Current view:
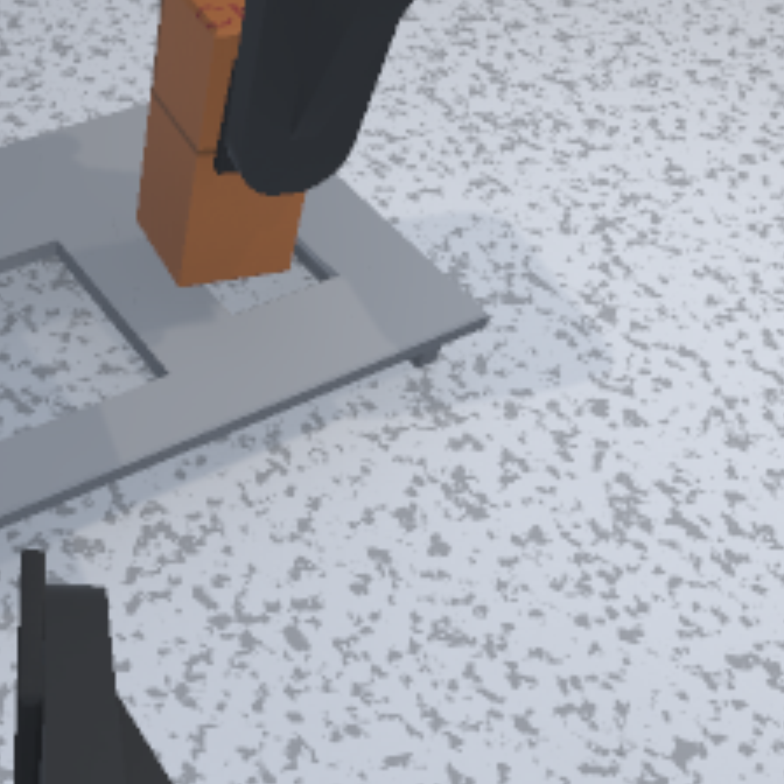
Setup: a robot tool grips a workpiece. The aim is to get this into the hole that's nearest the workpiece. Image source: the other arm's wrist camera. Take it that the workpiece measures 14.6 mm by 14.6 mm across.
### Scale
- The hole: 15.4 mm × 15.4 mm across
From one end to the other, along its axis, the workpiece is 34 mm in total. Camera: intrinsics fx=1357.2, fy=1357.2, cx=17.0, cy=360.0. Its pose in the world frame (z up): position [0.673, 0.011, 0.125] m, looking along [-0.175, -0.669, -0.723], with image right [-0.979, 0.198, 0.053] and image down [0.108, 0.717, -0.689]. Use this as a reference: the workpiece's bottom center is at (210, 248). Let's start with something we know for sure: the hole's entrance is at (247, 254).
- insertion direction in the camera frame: [-0.05, 0.69, 0.72]
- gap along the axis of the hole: 2.8 mm
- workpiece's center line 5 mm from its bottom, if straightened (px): (216, 217)
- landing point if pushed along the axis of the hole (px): (207, 265)
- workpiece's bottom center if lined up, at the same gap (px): (251, 238)
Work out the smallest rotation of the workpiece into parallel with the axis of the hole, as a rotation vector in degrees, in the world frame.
[-6, 0, 0]
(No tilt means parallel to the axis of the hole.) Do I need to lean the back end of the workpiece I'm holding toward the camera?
Yes.
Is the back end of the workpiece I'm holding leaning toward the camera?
No.
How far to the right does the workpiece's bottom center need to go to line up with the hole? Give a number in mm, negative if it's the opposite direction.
4.7
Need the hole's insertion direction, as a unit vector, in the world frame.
[0.00, 0.00, -1.00]
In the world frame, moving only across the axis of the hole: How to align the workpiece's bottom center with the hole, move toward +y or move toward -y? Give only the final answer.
-y
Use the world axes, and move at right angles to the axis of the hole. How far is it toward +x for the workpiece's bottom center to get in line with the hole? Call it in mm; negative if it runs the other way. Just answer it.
-5.8
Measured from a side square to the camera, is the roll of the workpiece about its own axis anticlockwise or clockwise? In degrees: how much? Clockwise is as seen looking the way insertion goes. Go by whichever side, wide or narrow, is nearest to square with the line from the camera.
28 deg anticlockwise
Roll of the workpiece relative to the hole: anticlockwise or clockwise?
clockwise
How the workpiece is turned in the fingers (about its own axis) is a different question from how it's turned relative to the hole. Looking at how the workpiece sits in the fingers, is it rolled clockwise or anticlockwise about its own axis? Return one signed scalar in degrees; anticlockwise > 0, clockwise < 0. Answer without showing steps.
3
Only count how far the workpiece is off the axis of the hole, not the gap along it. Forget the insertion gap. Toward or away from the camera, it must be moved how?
Away from the camera
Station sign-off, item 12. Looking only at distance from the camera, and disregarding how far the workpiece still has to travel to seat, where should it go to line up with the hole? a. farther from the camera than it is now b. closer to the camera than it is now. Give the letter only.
a
